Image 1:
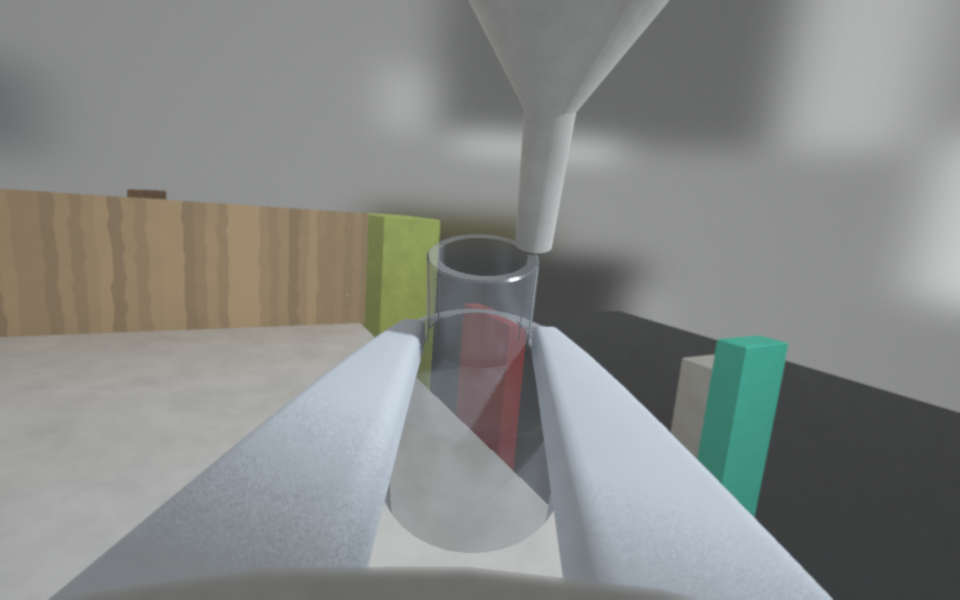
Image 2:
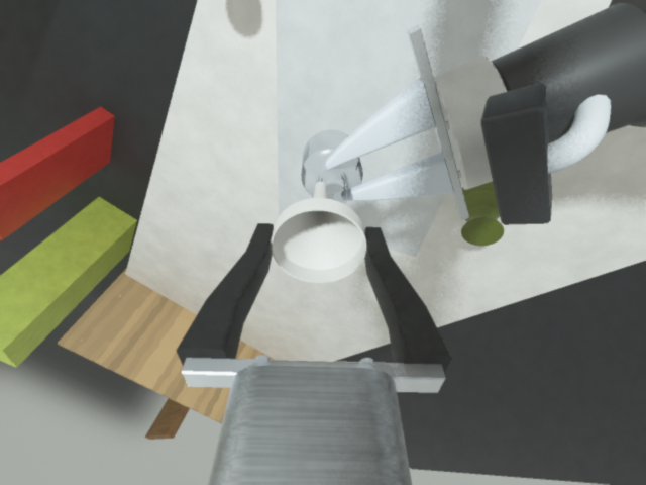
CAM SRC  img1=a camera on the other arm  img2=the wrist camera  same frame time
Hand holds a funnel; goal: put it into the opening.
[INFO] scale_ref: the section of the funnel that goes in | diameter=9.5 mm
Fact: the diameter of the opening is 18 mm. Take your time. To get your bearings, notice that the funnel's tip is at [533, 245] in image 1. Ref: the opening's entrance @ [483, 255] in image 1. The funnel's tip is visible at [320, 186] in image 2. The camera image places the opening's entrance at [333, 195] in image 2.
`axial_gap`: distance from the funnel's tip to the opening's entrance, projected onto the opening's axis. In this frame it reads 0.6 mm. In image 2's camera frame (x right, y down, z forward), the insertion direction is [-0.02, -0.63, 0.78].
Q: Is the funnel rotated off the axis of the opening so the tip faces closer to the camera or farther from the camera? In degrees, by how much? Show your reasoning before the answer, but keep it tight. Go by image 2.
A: Tip at [320, 186]
50 mm back along its center line: [319, 230]
If it were straight, that would be at [321, 230]
The difference has a component of 0.0 px farther from the camera
At about 1.44 px/mm, that's 0.0 / 1.44 = 0.0 mm
Its rear end leans asin(0.0 / 50) = 0° that way
So: 0 degrees
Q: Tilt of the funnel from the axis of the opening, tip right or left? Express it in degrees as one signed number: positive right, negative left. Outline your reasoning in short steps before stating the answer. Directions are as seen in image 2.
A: Tip at [320, 186]
50 mm back along its center line: [319, 230]
If it were straight, that would be at [321, 230]
The difference has a component of 2.6 px left
At about 1.79 px/mm, that's 2.6 / 1.79 = 1.5 mm
Its rear end leans asin(1.5 / 50) = 2° that way, so its tip points right
So: 2
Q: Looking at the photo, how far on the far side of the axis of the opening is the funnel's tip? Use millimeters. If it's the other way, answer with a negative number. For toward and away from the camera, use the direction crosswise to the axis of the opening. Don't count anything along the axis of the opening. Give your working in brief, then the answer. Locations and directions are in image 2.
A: Image 2: tip at [320, 186], opening at [333, 195]
Image 1: tip at [533, 245], opening at [483, 255]
Let g be the gap along the axis, d the offset away from image 2's camera, and s the offset to the right in image 2
s ≈ -8.6 mm
In image 2 it looks -6.5 mm out along the axis: 0.51 g + 0.86 d + 0.03 s = -6.5
In image 1 it looks 2.6 mm out along the axis: 0.91 g + 0.17 d - 0.39 s = 2.6
Solving: g = 0.6 mm, d = -7.6 mm
So: -7.6
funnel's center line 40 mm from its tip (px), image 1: [560, 25]
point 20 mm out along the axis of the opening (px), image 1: [488, 154]
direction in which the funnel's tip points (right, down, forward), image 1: [-0.06, 0.88, 0.48]
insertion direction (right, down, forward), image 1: [-0.05, 0.86, 0.50]
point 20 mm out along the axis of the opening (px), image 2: [335, 210]
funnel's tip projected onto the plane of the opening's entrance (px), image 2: [320, 186]
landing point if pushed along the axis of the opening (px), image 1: [533, 248]
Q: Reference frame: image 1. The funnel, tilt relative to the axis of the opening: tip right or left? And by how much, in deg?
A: left, 1 degree
